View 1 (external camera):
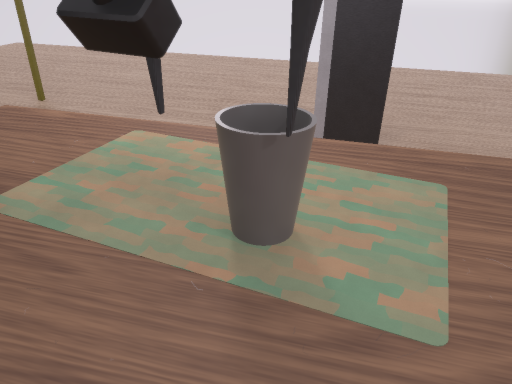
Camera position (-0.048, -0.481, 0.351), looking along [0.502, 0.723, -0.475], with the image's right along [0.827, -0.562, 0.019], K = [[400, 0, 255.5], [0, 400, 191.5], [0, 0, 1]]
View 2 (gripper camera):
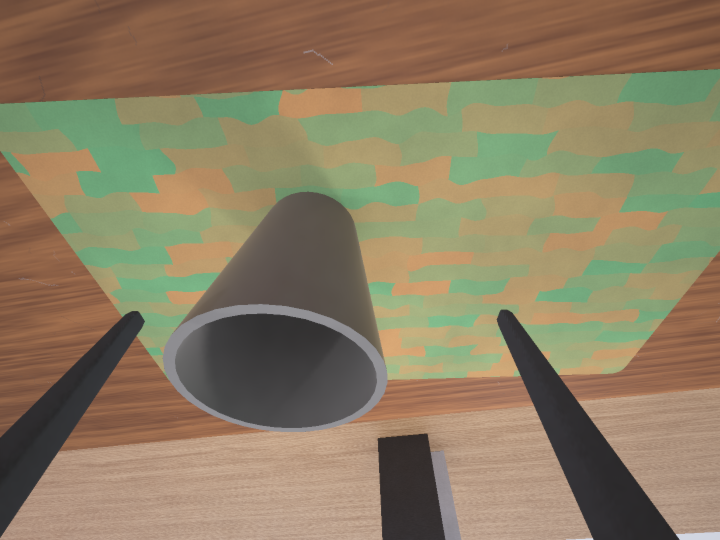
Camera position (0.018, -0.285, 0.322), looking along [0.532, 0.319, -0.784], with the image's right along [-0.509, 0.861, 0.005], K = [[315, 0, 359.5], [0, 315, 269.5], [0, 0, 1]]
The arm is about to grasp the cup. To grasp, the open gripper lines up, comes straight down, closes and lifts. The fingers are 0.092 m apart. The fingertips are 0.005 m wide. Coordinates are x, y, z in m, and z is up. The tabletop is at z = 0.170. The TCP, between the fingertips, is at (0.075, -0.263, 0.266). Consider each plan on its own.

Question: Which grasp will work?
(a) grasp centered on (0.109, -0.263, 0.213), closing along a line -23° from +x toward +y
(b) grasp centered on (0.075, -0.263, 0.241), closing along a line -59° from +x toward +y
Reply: (a)

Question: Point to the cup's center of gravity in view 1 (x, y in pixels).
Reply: (263, 178)

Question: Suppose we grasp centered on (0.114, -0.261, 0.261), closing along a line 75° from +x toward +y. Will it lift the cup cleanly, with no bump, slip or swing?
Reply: Yes.

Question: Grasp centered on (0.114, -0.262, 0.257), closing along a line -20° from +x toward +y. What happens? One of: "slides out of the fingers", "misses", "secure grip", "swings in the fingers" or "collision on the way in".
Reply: secure grip

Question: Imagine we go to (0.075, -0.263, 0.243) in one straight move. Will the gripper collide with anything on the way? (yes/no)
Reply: no

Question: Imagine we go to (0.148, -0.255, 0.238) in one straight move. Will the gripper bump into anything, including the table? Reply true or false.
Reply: false

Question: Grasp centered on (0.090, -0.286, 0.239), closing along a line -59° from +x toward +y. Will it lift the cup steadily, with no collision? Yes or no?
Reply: No

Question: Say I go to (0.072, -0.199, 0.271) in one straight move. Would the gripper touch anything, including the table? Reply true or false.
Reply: false

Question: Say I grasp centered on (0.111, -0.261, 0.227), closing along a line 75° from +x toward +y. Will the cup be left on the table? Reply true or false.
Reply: false

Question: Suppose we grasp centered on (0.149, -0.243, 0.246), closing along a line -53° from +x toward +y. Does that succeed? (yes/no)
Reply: no

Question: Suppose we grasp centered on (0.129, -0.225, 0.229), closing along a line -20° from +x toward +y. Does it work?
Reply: No.
